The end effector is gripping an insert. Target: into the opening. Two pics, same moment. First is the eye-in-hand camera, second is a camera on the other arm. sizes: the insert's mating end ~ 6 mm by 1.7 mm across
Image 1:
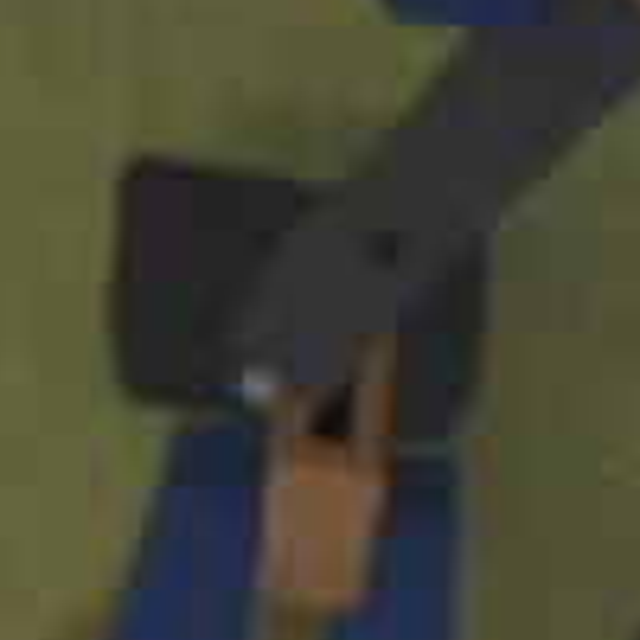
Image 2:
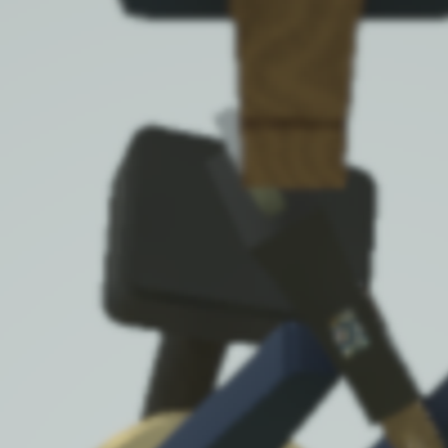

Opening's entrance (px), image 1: (334, 391)
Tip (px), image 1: (269, 364)
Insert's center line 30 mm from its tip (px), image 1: (500, 102)
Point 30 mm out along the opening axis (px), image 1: (383, 88)
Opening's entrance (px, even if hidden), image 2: (293, 118)
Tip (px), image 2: (236, 139)
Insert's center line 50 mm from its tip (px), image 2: (392, 399)
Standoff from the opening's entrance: 2.8 mm
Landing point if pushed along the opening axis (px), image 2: (235, 115)
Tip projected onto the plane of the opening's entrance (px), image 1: (267, 385)
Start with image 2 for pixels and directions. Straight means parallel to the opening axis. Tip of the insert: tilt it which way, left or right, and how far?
18.1° to the right
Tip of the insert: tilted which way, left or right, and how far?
18.1° to the left
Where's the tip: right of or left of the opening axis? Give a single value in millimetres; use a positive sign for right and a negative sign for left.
-4.0
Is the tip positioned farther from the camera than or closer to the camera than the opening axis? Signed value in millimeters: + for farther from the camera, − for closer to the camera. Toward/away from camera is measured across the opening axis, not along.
0.4
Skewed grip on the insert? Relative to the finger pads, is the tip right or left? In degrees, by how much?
Left, 35.0°
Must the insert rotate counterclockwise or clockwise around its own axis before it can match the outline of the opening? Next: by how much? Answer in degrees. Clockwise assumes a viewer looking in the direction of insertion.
Counterclockwise, 23.7°
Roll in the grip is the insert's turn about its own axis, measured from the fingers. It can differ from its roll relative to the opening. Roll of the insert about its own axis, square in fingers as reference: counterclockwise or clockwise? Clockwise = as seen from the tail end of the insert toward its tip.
Clockwise
